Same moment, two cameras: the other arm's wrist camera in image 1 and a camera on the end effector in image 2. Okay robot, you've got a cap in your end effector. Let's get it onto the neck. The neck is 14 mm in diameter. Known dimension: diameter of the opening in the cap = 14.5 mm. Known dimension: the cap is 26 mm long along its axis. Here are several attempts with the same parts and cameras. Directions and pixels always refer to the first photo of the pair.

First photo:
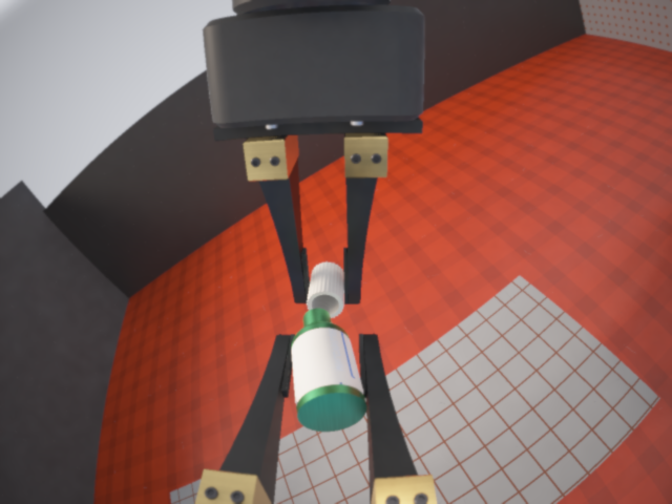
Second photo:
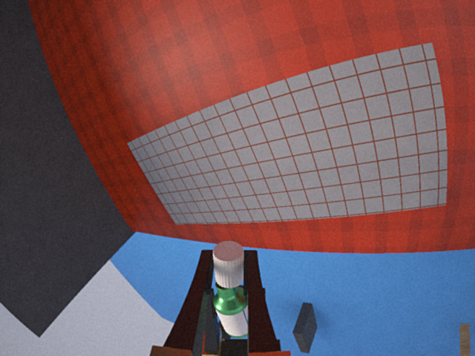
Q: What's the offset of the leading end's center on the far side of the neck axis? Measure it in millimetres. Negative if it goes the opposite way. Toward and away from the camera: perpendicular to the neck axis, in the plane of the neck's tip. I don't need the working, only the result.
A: -2
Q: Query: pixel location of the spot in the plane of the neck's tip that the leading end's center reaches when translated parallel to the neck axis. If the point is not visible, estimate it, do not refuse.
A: [327, 313]
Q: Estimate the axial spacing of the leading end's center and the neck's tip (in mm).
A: 7

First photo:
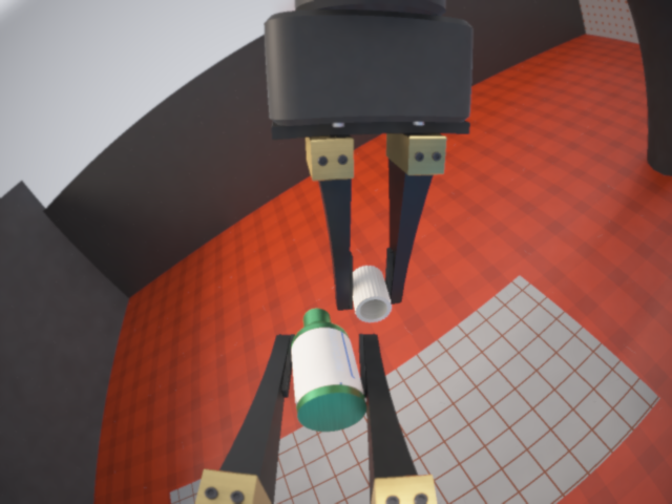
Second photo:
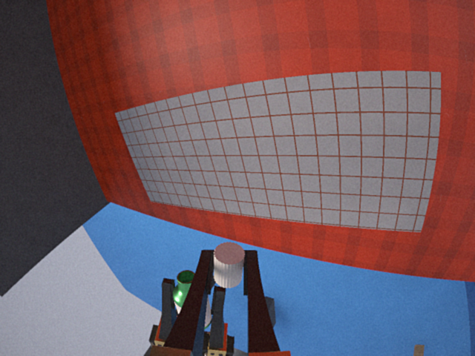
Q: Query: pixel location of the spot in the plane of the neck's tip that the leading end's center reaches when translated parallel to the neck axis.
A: [374, 311]
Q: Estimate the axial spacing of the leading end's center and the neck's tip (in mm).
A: 2
